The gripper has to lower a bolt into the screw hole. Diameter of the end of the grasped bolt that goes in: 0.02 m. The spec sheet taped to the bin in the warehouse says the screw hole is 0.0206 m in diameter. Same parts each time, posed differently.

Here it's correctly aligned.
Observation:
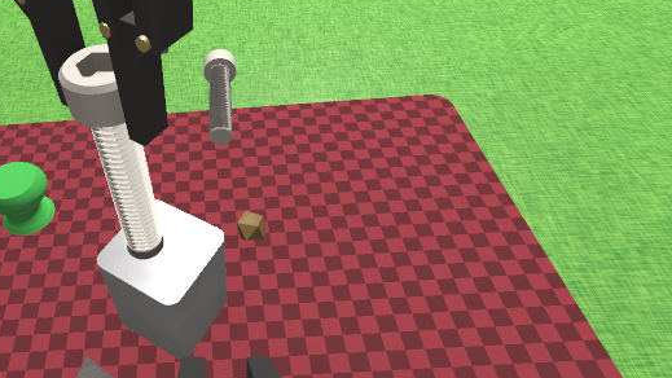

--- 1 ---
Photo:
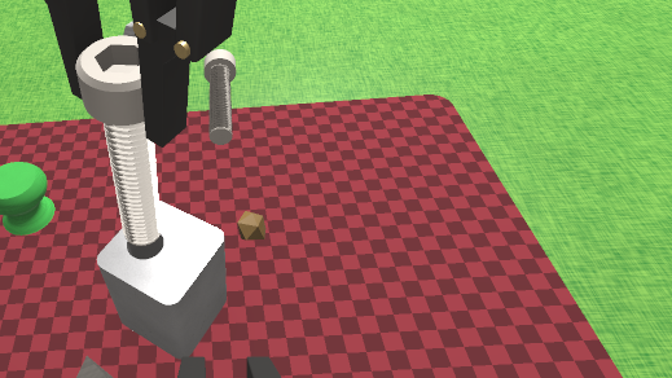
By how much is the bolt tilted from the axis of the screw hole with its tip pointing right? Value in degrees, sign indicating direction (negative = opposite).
-4

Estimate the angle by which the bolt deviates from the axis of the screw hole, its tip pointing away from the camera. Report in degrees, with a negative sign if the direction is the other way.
5
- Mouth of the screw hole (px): (145, 243)
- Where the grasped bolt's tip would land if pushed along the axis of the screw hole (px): (145, 243)
